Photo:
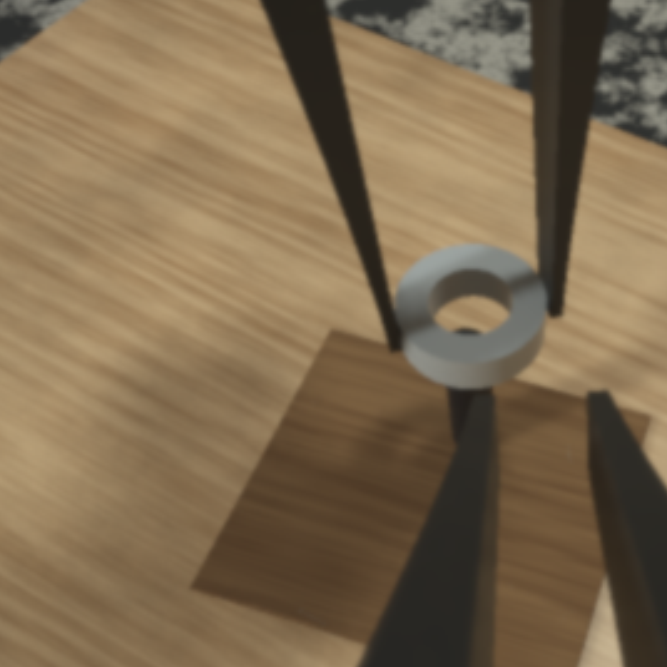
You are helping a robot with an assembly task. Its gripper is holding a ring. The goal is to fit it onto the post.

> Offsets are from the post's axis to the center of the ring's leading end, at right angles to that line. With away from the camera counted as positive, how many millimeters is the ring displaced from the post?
2.5 mm
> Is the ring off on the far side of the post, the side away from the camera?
Yes
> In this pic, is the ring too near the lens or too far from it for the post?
Too far
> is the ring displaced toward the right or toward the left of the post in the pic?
toward the right
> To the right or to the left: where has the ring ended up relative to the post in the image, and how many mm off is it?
To the right, 2.2 mm
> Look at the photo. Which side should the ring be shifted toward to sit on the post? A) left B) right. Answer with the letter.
A
